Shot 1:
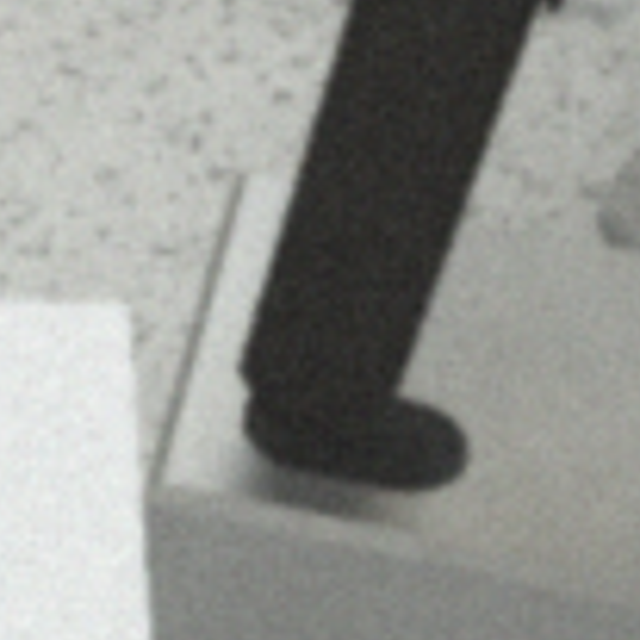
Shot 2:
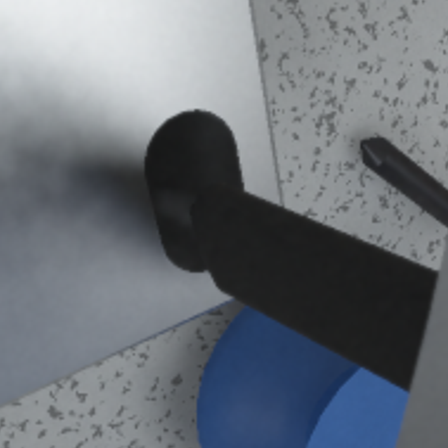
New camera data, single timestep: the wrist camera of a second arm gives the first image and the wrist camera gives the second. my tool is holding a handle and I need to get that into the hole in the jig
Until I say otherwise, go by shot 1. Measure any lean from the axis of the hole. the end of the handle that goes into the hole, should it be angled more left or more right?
right

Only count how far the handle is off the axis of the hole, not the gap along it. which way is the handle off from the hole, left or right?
left

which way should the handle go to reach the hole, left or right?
right

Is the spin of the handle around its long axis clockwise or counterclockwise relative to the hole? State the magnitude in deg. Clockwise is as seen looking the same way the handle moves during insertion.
0°

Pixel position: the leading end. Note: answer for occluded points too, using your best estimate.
(304, 417)

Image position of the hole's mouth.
(355, 434)

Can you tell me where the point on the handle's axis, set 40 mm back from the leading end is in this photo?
(425, 59)

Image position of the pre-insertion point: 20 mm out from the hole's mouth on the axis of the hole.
(391, 260)

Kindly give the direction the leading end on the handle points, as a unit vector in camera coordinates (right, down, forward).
[-0.16, 0.64, 0.75]

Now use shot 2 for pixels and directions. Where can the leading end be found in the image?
(208, 231)

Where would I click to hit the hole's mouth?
(199, 194)

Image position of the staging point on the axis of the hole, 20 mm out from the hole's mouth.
(304, 255)

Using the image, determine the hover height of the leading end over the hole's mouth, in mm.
0.6 mm

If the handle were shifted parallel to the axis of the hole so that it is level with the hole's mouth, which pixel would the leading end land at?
(205, 229)

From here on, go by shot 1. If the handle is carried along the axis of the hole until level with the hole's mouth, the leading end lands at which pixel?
(303, 422)

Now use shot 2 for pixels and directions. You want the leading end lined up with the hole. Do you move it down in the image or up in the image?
Up

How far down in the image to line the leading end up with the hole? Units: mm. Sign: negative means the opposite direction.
-3.2
